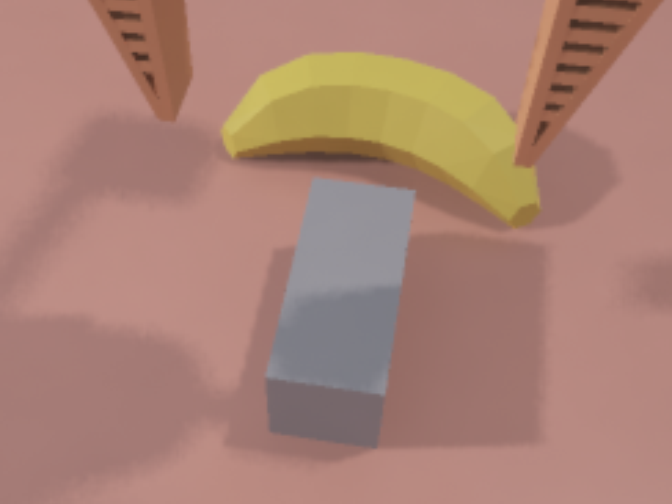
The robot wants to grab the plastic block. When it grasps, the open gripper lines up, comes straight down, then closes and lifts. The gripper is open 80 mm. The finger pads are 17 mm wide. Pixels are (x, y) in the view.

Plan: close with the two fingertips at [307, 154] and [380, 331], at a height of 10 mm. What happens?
A finger hits the plastic block on the way in.
